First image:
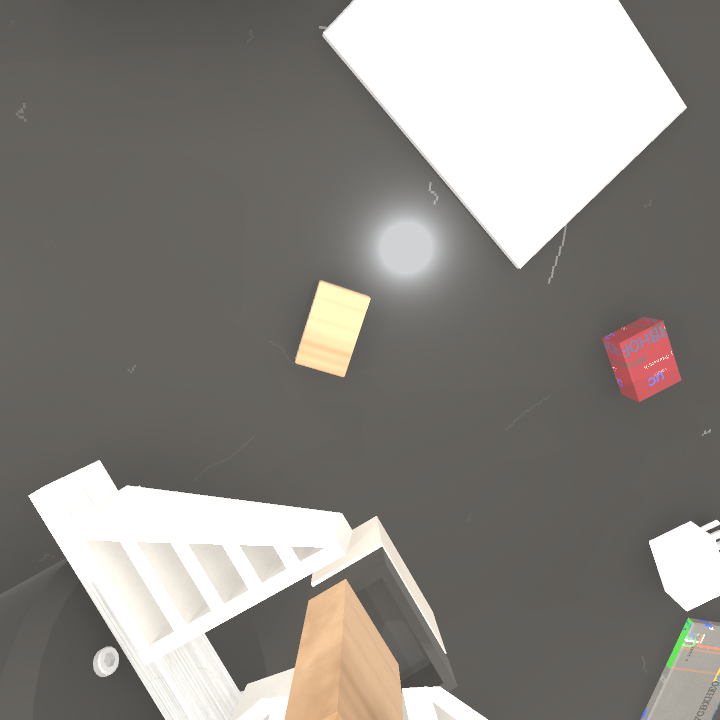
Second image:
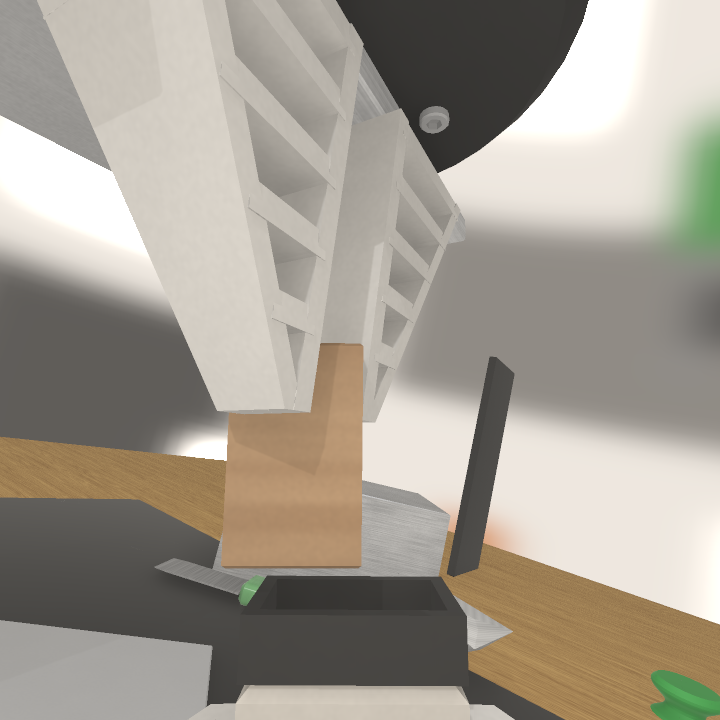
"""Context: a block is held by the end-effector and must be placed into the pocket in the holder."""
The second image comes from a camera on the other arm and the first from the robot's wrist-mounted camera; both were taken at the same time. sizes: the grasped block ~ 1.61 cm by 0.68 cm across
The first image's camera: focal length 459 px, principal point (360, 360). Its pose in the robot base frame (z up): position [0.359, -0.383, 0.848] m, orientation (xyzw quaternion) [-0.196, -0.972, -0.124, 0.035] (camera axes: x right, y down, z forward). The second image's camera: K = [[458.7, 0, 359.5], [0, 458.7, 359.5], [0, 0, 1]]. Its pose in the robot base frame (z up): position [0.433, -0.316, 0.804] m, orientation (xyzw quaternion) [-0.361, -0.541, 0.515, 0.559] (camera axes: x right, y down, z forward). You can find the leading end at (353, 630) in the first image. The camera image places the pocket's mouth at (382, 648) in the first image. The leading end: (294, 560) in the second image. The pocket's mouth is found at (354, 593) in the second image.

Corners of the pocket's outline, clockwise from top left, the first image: (321, 613), (381, 577), (443, 683), (383, 718)
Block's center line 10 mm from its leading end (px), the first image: (352, 677)
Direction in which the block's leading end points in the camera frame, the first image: [0.00, -0.04, 1.00]
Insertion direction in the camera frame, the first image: [-0.03, -0.02, 1.00]
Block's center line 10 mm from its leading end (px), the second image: (297, 476)
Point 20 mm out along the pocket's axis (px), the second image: (355, 429)
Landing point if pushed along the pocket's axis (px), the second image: (293, 596)
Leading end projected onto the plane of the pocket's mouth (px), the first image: (353, 616)

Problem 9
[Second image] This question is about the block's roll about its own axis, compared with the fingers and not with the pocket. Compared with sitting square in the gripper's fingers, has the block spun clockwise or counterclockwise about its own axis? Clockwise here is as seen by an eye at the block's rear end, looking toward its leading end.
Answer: Counterclockwise

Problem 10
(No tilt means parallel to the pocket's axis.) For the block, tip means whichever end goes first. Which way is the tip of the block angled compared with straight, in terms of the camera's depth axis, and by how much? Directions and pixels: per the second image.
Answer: Away from the camera, 2°

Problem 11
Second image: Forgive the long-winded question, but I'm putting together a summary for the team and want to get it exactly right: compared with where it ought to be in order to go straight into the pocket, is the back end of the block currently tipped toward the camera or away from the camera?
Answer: Toward

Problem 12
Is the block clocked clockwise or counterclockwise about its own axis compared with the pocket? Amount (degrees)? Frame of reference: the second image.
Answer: 1 degree counterclockwise

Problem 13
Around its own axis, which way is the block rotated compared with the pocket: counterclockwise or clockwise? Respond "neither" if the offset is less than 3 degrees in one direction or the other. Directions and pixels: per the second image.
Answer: neither

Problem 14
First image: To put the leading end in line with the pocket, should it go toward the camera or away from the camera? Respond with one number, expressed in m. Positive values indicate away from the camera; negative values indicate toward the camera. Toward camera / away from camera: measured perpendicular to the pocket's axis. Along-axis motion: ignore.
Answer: 0.006

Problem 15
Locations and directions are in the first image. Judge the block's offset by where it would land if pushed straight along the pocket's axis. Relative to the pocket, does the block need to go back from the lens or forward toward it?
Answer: Back from the lens, 6 mm.
